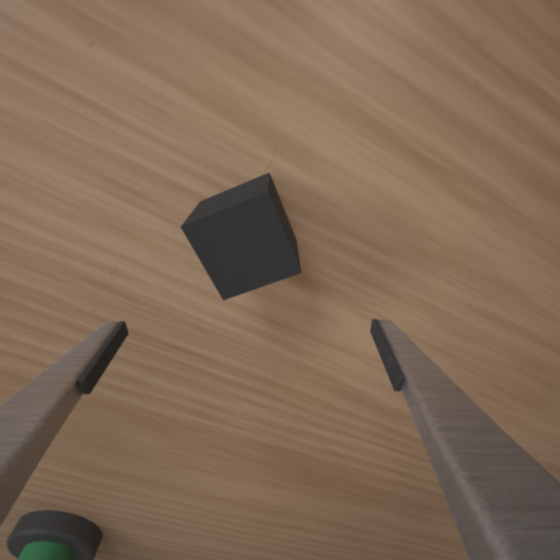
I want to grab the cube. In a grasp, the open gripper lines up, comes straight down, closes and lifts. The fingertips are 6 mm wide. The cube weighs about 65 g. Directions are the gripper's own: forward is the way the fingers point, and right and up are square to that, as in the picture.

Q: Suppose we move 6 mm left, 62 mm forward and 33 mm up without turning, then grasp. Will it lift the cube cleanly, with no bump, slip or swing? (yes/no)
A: no

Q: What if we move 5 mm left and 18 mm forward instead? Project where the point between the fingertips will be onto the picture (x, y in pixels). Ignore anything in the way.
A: (240, 298)

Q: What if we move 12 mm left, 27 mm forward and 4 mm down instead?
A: (227, 293)
